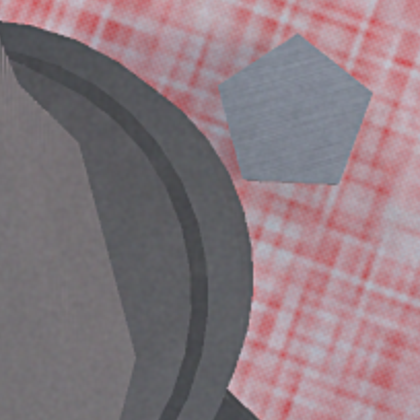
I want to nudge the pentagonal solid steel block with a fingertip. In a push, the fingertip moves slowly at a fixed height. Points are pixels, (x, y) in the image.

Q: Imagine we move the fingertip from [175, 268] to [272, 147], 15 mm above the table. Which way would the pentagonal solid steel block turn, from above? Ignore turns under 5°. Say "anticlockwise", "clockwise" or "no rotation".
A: no rotation
